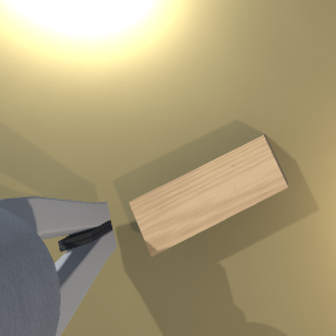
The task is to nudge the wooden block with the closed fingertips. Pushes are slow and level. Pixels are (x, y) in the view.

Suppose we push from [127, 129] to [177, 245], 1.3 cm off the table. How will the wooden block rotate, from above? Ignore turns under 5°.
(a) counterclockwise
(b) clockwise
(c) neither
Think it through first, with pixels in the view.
In the view, it goes mostly down.
The center of mass is at [212, 190].
The push's line passes left of the center of mass.
Pushing down, left of the center of mass, turns it counterclockwise.
Answer: a
